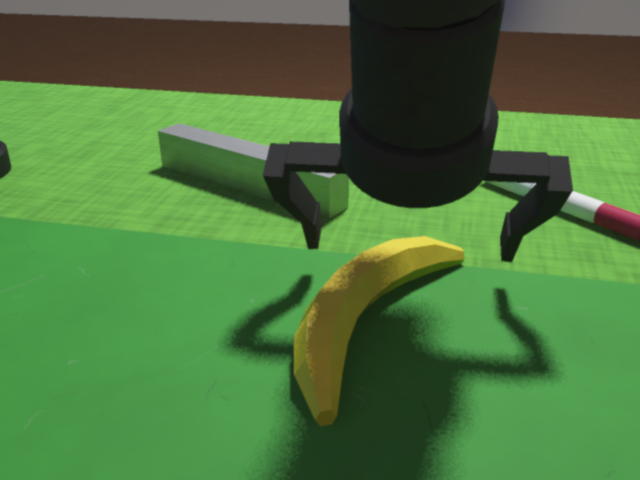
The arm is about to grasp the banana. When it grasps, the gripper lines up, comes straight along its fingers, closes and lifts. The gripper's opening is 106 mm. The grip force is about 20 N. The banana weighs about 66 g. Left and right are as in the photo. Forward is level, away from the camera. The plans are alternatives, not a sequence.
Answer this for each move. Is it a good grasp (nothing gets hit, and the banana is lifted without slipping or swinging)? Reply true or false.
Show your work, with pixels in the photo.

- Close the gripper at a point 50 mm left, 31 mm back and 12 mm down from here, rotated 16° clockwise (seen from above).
Open fingertips: [243, 270] and [417, 310]
Their height above the table: 10 mm
Way in: clear.
The fingers overlap it by 20 mm from their tips.
Width at the pads: 28 mm
Once gripped, the pads press on it head-on.
Weight: about 66 g
Center of mass: [362, 297]
The pads can hold that.
Answer: true

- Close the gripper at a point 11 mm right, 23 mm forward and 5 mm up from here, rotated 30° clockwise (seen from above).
Open fingertips: [352, 197] and [501, 243]
Their height above the table: 27 mm
Way in: clear.
Between the pads: nothing. They close 5 mm short of it.
Answer: false
